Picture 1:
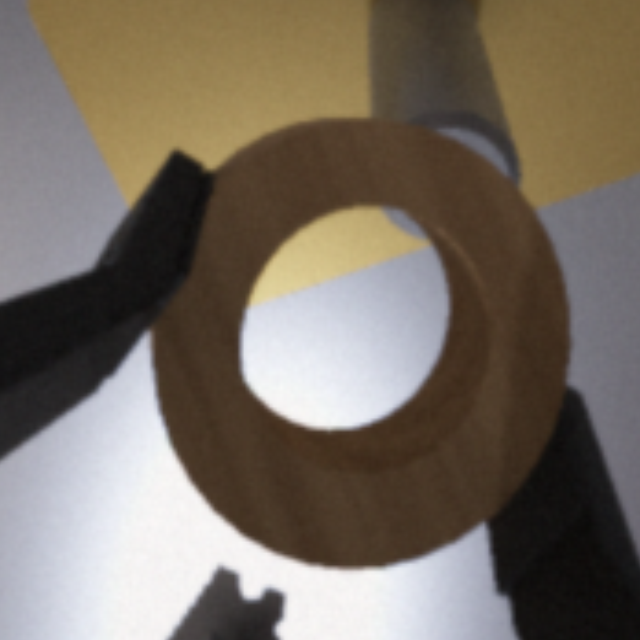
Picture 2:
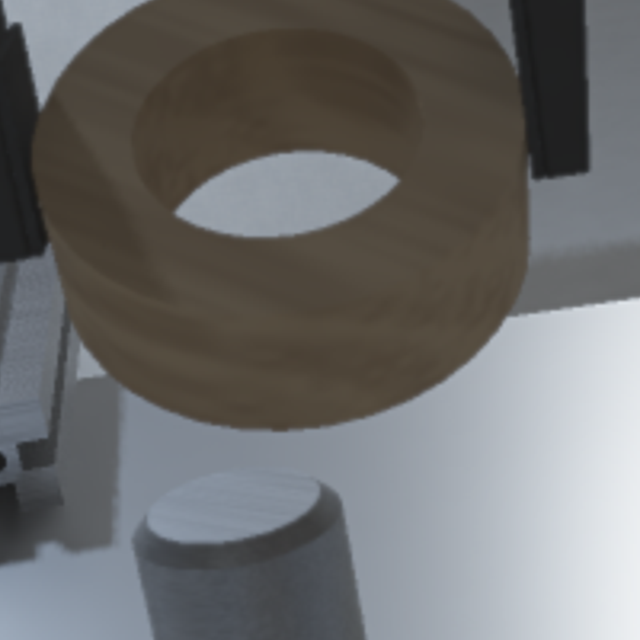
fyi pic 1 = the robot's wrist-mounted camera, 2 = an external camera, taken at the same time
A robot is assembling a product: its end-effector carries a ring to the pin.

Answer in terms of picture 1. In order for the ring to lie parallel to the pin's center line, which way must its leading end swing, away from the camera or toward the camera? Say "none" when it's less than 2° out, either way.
toward
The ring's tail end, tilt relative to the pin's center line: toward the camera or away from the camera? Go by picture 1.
toward
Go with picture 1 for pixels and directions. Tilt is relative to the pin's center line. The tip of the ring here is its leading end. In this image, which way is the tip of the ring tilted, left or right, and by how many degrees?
Left, 14 degrees
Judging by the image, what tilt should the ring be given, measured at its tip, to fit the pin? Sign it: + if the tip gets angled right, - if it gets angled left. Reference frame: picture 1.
14°
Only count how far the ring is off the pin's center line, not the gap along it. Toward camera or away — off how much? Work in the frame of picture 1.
4.3 mm away from the camera.
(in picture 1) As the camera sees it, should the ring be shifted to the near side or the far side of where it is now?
the near side
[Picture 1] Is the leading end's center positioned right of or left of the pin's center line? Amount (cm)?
1.55 cm left
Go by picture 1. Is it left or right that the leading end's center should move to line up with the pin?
right
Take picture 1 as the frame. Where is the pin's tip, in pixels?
[447, 184]
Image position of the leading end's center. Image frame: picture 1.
[340, 308]
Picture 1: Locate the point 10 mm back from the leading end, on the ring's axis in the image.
[357, 324]
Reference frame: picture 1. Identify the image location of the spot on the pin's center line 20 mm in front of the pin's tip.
[461, 266]
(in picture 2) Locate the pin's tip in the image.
[233, 503]
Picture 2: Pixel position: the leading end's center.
[294, 251]
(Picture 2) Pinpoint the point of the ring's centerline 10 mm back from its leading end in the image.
[284, 180]
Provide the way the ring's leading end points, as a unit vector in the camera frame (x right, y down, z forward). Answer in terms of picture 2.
[0.10, 0.55, 0.83]
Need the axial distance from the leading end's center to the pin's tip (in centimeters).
2.10
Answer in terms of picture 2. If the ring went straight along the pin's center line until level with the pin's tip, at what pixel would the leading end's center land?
[328, 440]
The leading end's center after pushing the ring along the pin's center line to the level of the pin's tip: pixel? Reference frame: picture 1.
[342, 217]
